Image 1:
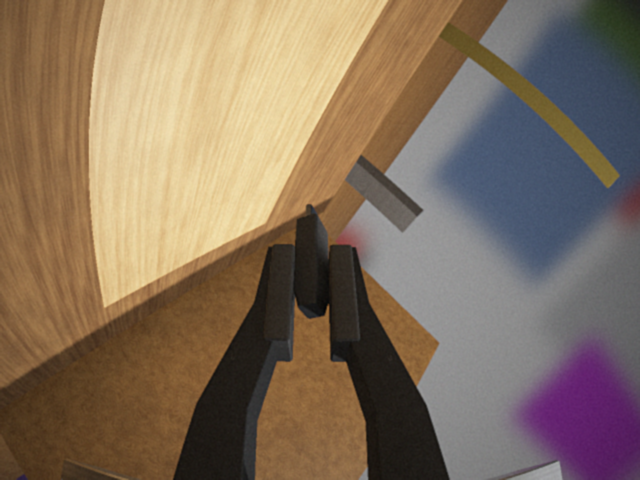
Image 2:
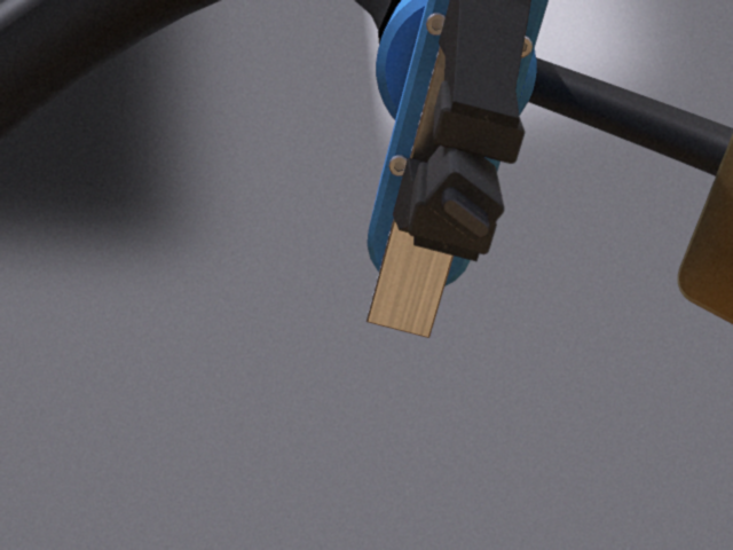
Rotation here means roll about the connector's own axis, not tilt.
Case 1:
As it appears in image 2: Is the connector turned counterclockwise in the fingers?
no
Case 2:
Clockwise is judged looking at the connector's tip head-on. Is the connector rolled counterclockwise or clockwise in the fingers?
clockwise
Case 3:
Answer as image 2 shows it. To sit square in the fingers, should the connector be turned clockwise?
no
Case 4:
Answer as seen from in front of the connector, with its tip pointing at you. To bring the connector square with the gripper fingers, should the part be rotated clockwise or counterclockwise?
counterclockwise
